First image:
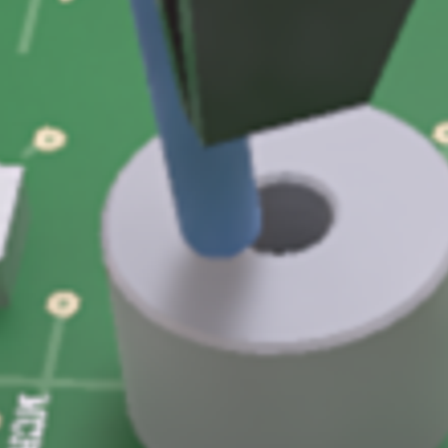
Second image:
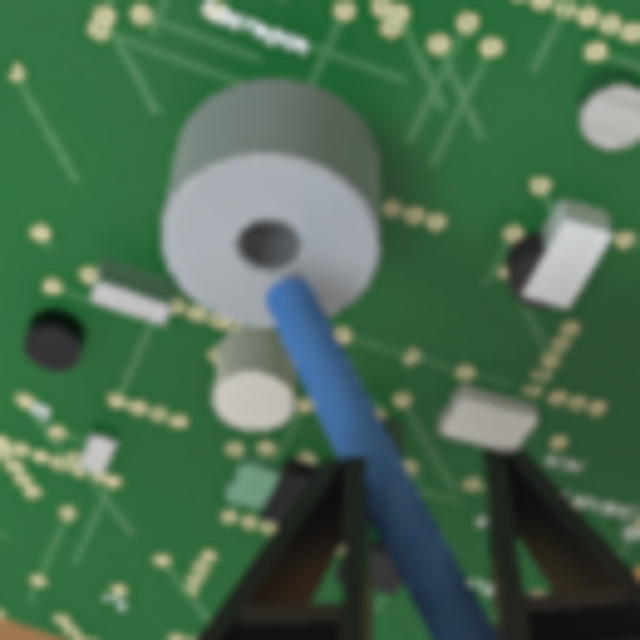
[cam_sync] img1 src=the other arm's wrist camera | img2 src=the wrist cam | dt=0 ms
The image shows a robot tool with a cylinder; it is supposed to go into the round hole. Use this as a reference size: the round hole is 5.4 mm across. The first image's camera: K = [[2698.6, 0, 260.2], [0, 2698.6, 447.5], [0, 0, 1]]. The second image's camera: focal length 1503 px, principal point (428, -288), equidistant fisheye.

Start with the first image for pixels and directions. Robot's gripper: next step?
Tilt the cylinder's rear end 21° farther from the camera, pivoting on its tip. Shift the cylinder 3 mm right and 2 mm farther from the camera. Then guide it straight in.
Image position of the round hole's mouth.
(281, 213)
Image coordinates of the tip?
(219, 221)
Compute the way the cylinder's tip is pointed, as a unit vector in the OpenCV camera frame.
[0.06, 0.32, 0.94]
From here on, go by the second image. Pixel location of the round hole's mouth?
(270, 247)
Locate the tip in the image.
(288, 295)
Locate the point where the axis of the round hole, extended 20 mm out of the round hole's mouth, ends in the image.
(257, 403)
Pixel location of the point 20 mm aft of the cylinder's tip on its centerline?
(371, 461)
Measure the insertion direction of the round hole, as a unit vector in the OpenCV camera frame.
[-0.04, -0.28, 0.96]
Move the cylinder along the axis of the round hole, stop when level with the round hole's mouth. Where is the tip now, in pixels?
(289, 280)
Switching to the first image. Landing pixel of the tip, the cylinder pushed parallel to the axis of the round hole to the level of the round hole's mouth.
(222, 250)
